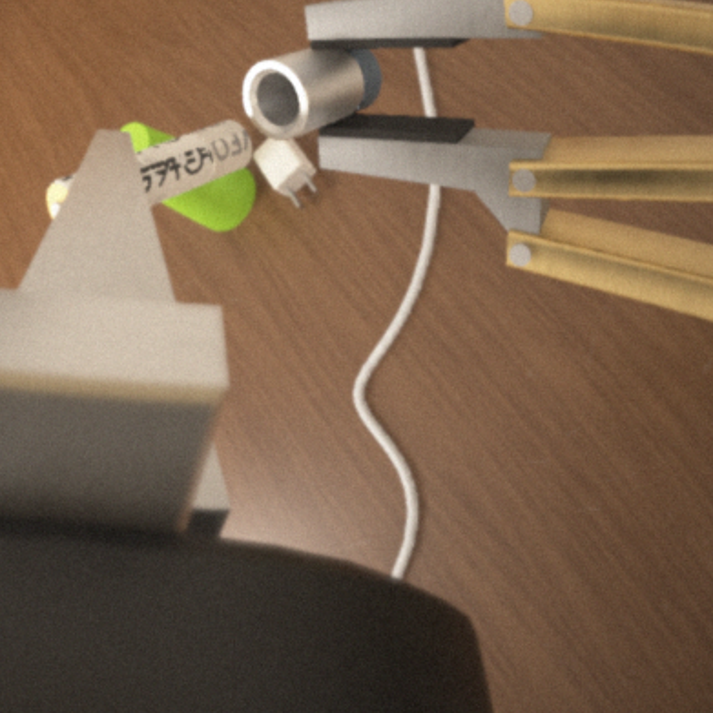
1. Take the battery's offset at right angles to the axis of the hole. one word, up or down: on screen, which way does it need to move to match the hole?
up
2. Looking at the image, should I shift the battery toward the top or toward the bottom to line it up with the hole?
Shift it toward the top of the image.
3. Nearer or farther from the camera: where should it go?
nearer
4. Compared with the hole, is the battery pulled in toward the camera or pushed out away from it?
Pushed out
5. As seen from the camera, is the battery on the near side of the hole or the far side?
far
